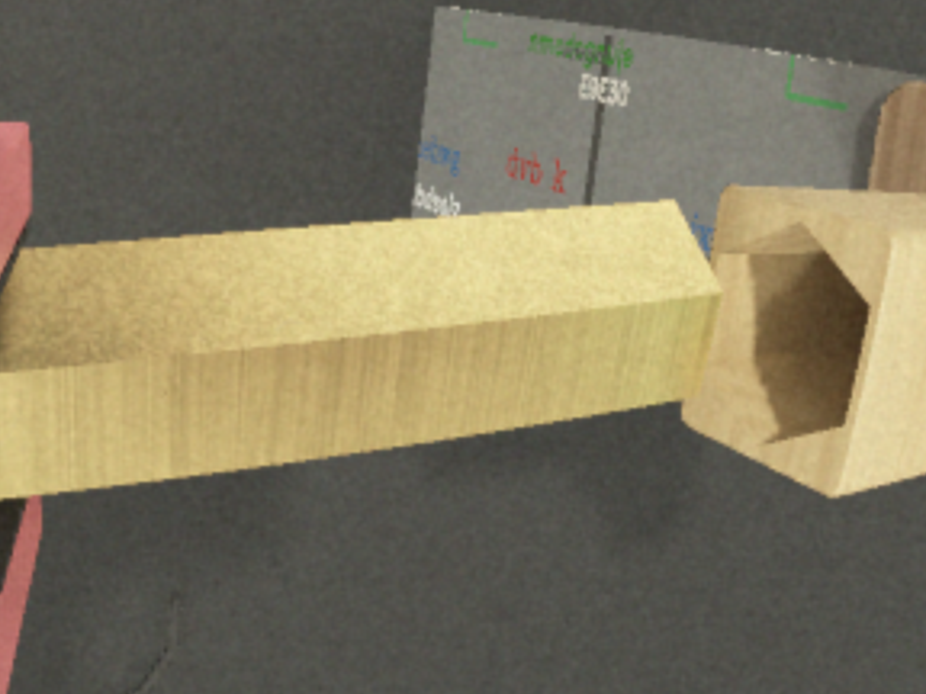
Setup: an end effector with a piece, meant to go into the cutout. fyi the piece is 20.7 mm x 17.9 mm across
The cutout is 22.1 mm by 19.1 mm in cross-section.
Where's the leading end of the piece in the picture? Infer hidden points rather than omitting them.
[654, 303]
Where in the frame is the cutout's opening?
[779, 336]
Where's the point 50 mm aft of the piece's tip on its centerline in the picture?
[129, 362]
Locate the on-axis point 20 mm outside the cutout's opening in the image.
[629, 349]
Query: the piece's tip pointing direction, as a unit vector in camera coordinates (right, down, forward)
[0.95, -0.08, 0.31]
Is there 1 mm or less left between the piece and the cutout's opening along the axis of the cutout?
no
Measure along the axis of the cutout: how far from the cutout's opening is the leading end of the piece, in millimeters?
8.3 mm
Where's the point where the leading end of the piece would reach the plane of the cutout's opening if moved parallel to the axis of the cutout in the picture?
[712, 300]
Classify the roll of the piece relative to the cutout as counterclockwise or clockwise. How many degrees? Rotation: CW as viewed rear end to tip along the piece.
clockwise, 9 degrees
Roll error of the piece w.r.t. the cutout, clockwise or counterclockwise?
clockwise
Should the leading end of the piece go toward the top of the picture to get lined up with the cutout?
no
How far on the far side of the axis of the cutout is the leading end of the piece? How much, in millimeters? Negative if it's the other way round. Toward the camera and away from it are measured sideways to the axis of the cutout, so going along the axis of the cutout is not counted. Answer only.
8.5
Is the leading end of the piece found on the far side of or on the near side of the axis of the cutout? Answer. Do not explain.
far side
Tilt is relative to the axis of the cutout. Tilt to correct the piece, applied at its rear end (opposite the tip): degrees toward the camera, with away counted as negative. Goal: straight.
8°
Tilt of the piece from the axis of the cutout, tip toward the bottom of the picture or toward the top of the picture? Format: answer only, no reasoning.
up
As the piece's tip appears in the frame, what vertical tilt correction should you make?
Tip tilted down
